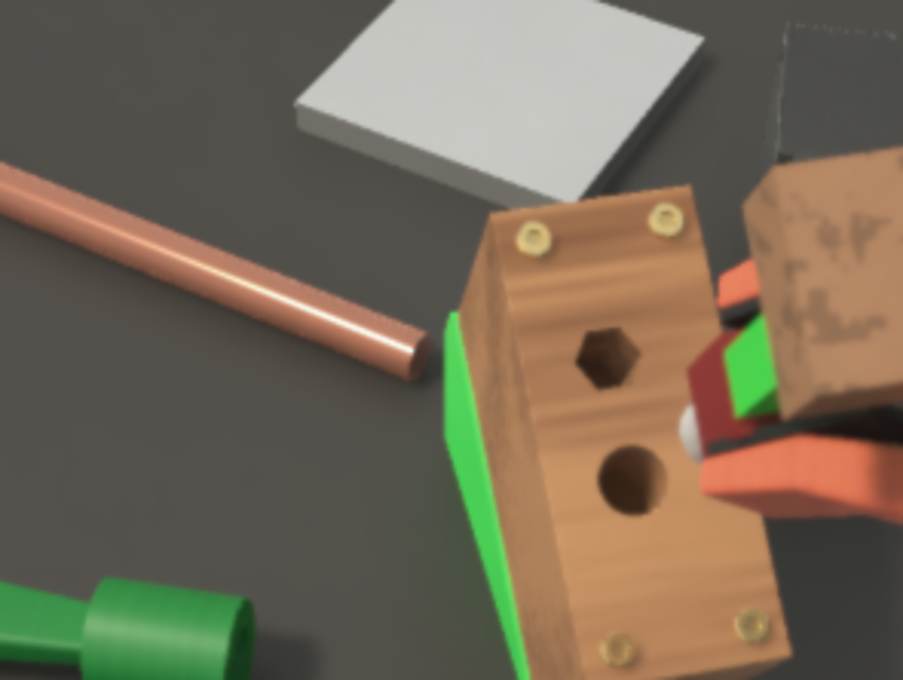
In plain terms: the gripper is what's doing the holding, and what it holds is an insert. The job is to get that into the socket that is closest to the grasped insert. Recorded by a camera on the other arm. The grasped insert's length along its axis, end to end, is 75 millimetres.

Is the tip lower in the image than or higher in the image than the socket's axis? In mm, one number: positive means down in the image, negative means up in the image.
0.6

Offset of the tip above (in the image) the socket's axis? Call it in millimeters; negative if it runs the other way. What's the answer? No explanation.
-0.6

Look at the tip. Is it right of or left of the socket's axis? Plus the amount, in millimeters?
5.2 mm right

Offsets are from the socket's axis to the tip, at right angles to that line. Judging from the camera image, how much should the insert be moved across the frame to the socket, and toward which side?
5.2 mm toward the left

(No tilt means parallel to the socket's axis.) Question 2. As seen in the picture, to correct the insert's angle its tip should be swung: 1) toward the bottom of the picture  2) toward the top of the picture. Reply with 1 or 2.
1

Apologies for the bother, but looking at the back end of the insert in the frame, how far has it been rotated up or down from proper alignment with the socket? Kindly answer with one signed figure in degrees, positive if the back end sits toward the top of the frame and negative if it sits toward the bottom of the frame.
-4°

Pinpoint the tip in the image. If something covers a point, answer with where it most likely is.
(717, 432)

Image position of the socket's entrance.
(633, 480)

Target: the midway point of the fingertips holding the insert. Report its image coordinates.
(750, 397)

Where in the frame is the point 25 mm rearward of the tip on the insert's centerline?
(770, 388)

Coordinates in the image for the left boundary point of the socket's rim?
(598, 479)

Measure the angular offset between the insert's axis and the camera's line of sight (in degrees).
19

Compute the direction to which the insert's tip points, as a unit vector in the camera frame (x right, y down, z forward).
[-0.12, 0.03, 0.99]

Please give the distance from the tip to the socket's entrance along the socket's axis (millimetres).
28.3

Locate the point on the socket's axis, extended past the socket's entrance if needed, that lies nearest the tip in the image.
(678, 426)

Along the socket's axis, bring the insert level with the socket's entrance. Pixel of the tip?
(668, 485)
